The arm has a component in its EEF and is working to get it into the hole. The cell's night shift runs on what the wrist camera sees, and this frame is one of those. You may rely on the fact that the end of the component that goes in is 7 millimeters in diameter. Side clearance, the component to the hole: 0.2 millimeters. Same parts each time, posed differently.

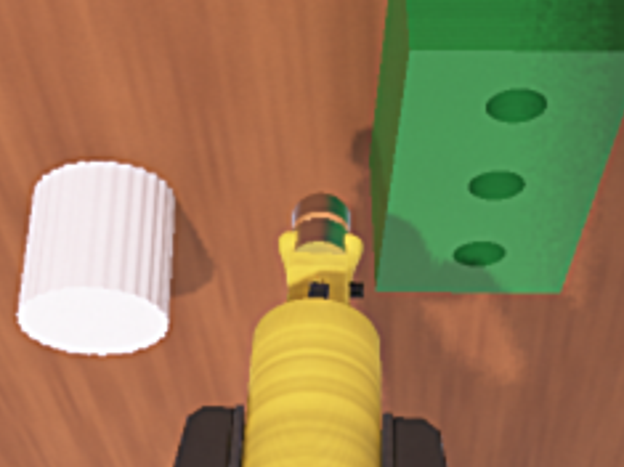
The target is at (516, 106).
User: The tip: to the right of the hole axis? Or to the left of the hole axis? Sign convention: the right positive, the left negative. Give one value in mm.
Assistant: -24
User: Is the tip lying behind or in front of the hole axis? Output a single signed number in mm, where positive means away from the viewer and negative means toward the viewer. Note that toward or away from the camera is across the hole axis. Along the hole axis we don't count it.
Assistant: +6
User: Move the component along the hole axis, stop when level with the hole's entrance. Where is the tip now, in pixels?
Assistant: (320, 144)

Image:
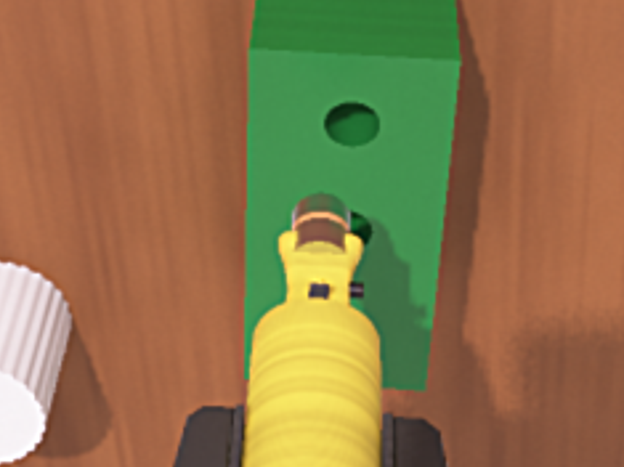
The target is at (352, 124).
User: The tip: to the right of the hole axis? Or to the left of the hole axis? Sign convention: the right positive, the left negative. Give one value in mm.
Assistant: -3
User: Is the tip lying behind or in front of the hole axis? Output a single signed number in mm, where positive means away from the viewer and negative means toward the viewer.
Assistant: 0
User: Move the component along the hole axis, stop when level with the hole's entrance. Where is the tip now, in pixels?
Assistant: (326, 122)

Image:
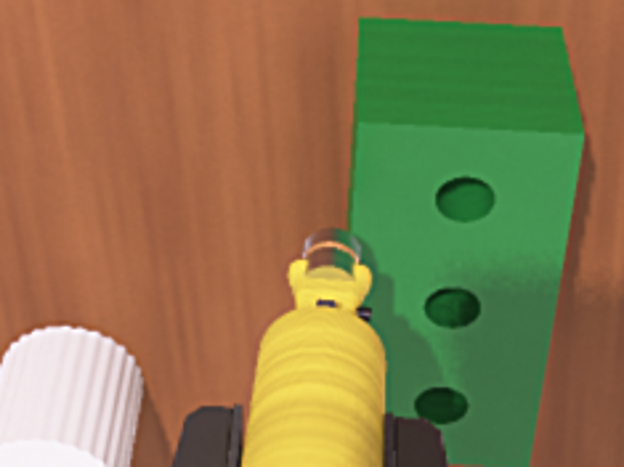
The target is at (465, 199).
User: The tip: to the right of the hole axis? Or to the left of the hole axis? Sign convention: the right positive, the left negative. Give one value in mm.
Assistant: -17
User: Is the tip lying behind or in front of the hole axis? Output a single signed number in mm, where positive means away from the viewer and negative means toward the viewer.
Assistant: +3
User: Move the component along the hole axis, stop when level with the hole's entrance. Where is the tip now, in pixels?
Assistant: (333, 216)

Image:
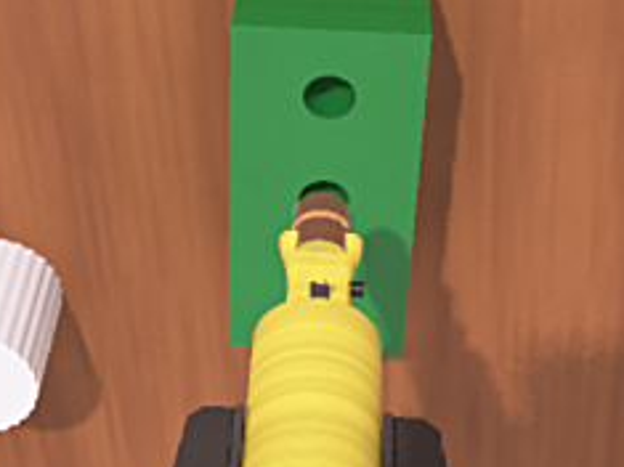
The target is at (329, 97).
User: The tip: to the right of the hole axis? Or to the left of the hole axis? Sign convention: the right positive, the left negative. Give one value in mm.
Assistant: 0
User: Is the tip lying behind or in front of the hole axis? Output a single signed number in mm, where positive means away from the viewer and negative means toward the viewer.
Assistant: -3
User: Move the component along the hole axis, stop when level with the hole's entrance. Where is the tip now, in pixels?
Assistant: (327, 79)

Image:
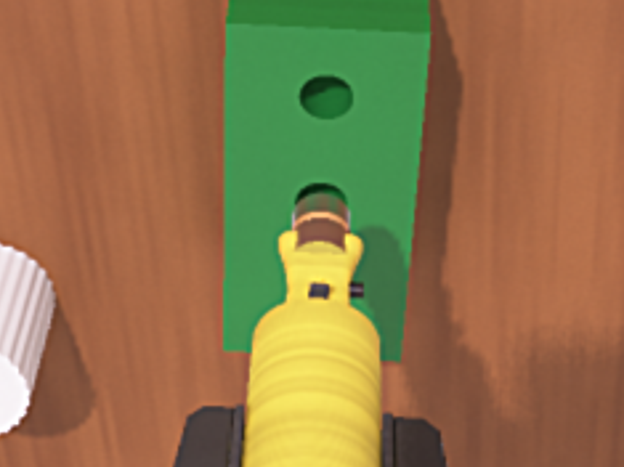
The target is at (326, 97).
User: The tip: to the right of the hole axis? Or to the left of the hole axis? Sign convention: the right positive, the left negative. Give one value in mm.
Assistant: 0
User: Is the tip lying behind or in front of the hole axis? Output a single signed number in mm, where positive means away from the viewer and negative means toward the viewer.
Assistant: 0
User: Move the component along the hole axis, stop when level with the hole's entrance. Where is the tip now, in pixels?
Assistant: (326, 97)

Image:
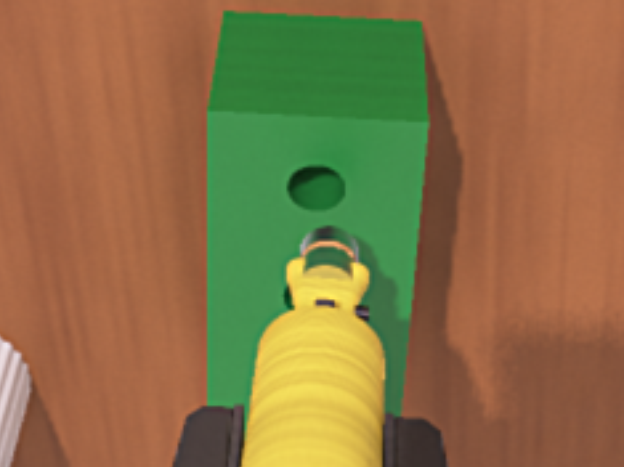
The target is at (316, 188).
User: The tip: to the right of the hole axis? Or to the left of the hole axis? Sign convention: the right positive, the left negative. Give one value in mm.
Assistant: +2
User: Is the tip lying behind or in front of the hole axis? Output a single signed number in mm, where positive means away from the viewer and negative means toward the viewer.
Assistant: +3
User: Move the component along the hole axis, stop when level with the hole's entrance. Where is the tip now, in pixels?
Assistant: (331, 208)

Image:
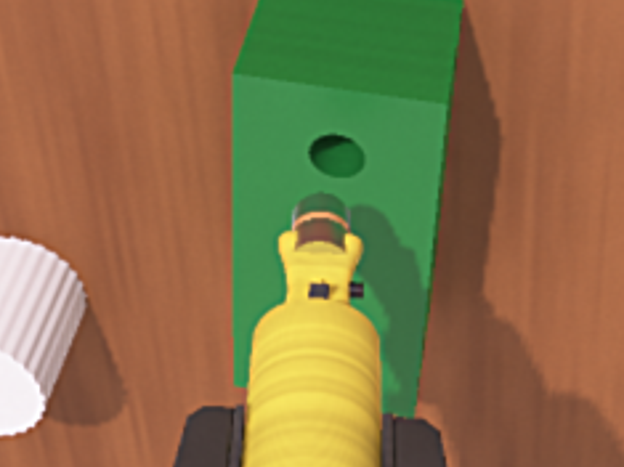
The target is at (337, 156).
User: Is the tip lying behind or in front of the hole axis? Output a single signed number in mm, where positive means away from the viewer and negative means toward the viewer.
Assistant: -1
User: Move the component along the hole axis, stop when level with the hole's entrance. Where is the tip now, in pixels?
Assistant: (337, 148)
